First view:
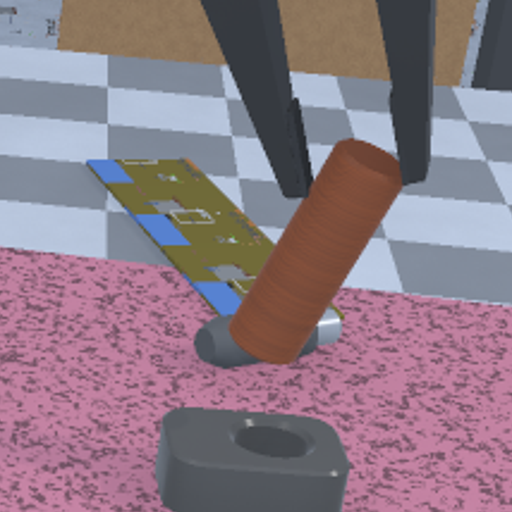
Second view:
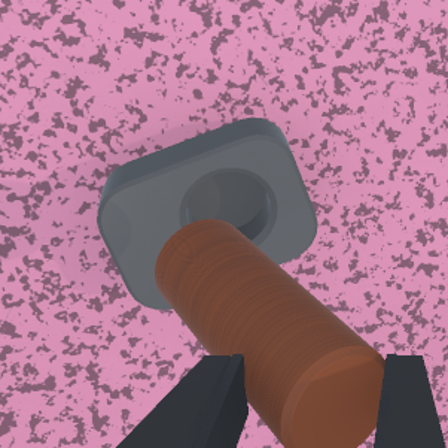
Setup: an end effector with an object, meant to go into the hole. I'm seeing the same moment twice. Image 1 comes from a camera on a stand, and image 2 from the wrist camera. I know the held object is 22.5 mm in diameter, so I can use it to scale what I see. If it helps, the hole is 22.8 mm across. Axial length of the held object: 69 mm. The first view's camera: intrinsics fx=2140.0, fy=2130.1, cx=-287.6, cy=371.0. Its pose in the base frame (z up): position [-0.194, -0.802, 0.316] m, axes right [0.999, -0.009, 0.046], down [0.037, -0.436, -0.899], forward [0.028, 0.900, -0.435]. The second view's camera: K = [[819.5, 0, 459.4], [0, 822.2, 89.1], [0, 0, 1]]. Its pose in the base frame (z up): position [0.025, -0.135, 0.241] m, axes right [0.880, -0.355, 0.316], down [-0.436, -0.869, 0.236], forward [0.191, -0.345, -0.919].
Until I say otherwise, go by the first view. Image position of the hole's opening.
(272, 437)

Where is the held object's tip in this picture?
(259, 344)

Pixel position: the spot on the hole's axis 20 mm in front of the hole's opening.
(282, 379)

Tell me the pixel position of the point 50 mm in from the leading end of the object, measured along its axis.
(341, 210)

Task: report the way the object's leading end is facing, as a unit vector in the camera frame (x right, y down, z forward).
[-0.34, 0.78, 0.53]

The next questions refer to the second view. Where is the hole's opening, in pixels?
(229, 212)

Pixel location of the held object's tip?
(200, 261)

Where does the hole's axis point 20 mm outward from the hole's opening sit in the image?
(233, 242)

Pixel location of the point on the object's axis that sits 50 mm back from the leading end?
(294, 359)

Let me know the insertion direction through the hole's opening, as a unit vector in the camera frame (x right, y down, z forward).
[-0.32, -0.24, 0.92]

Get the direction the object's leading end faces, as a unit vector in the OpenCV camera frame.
[-0.61, -0.22, 0.76]

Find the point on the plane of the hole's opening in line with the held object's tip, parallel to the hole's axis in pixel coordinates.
(197, 215)

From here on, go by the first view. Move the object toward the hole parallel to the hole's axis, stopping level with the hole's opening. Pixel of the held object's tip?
(244, 431)

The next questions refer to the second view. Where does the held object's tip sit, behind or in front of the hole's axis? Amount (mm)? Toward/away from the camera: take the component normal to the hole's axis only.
in front, 0.7 mm

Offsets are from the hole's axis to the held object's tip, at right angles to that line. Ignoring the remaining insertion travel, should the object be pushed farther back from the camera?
Yes.

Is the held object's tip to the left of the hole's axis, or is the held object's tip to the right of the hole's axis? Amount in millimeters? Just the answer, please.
left, 8.4 mm

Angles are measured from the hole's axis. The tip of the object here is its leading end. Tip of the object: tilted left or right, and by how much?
Left by 19°

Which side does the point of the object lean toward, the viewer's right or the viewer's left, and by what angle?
The viewer's left, 19°

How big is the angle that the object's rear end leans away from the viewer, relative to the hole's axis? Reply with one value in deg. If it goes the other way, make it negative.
+2
